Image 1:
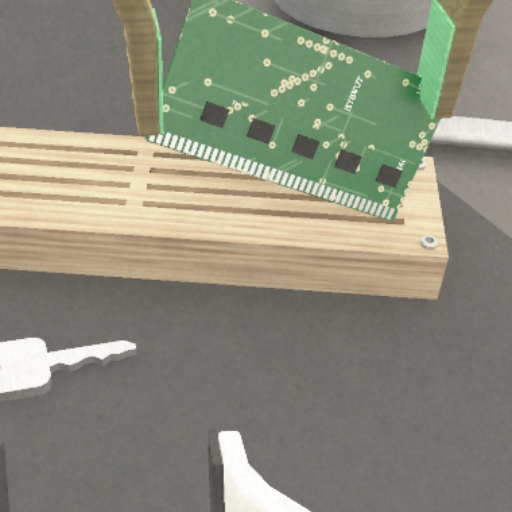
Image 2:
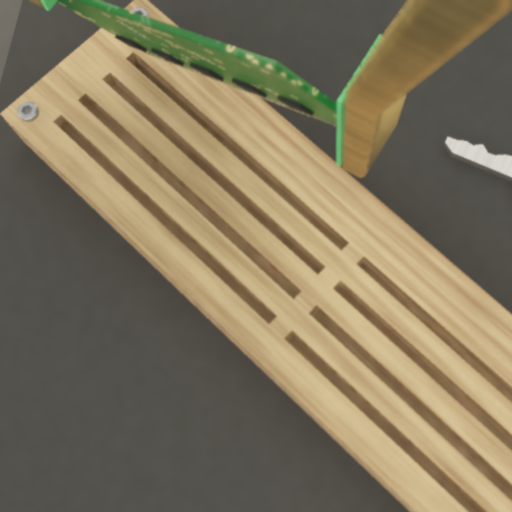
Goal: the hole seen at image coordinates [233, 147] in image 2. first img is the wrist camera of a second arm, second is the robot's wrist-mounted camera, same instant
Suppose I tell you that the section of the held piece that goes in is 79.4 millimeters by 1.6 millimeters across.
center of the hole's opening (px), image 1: (273, 212)
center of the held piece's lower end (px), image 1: (275, 183)
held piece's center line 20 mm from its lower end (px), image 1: (302, 116)
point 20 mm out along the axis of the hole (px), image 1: (278, 158)
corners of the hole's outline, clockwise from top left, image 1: (144, 200), (402, 219), (403, 225), (143, 206)
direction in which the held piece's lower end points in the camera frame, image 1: [-0.36, 0.86, 0.35]
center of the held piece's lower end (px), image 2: (252, 90)
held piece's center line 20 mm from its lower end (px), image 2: (199, 58)
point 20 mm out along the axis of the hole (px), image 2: (223, 110)
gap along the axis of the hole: 18 mm
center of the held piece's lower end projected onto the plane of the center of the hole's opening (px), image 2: (258, 125)
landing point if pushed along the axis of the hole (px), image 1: (271, 231)
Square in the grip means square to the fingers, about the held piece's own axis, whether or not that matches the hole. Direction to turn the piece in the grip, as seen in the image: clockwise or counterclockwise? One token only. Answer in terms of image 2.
clockwise
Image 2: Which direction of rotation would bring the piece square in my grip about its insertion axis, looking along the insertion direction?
Clockwise
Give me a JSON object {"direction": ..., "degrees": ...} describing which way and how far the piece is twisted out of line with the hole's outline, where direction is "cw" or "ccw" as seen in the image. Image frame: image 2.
{"direction": "ccw", "degrees": 13}
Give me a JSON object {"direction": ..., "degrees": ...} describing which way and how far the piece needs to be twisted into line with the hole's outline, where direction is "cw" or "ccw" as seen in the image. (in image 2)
{"direction": "cw", "degrees": 13}
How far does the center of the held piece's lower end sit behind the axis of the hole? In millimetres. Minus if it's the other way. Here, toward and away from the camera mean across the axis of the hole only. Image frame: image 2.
5
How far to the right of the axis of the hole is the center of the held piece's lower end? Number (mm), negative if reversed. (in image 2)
8
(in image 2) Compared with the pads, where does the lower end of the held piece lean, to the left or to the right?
right
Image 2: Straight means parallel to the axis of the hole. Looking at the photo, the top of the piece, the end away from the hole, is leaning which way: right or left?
left
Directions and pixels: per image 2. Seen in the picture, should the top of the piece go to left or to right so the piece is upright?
right
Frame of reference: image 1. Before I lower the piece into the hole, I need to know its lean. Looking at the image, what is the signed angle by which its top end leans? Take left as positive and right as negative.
-17°
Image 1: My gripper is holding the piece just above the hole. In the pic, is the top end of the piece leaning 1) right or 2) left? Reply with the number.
1
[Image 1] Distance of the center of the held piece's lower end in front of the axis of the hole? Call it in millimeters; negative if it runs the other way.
9
